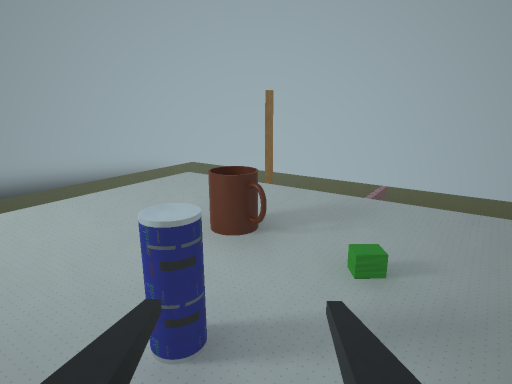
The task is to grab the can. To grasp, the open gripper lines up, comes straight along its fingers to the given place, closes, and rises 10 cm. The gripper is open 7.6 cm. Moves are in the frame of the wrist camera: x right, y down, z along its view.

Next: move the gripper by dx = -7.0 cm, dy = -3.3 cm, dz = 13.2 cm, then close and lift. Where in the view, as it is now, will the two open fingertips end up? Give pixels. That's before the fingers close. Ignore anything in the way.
[122, 215] and [211, 215]

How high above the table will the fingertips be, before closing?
13.2 cm

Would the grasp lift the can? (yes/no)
yes

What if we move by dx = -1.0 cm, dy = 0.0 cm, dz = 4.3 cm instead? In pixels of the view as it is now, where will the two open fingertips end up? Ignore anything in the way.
[164, 280] and [293, 281]

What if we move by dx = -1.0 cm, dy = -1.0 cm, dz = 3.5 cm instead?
[160, 266] and [296, 268]

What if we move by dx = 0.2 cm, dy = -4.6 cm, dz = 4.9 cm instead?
[187, 202] and [313, 203]

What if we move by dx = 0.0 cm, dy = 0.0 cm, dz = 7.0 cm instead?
[190, 270] and [304, 271]
